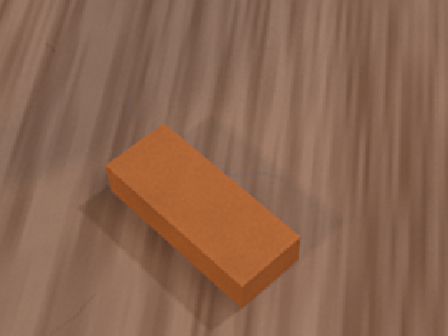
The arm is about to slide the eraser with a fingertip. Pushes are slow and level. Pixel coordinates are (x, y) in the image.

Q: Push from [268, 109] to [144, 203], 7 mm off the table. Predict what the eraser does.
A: It slides, and turns counterclockwise by about 55° (seen from above).

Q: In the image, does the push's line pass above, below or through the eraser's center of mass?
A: Above it

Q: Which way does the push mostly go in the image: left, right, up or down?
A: left
